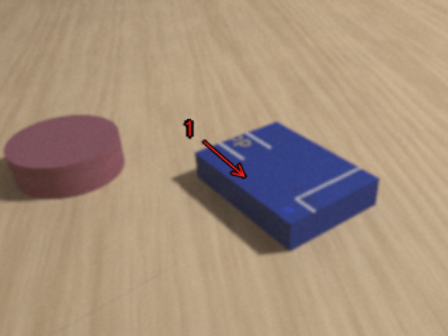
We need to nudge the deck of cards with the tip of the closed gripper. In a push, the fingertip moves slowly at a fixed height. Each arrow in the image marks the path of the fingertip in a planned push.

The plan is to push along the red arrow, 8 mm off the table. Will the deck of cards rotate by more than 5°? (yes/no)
yes
